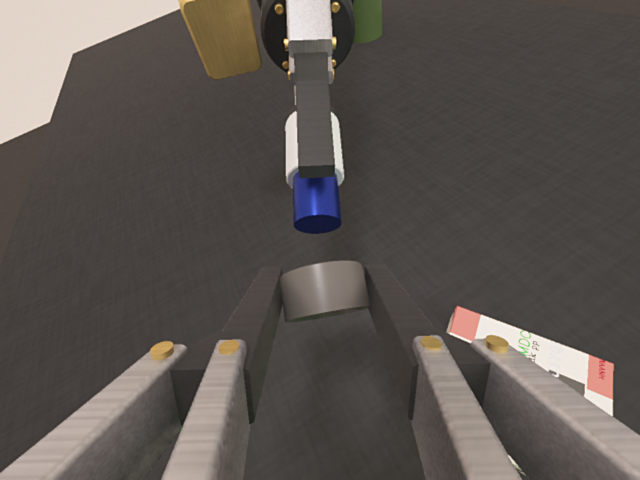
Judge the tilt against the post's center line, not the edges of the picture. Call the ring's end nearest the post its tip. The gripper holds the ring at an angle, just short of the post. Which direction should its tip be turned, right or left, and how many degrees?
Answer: Right, 7 degrees
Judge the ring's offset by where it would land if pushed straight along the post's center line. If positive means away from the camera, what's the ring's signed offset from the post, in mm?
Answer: -6 mm
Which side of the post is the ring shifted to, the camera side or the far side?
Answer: The camera side, 6 mm.
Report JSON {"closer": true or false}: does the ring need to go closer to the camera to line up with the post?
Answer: {"closer": false}
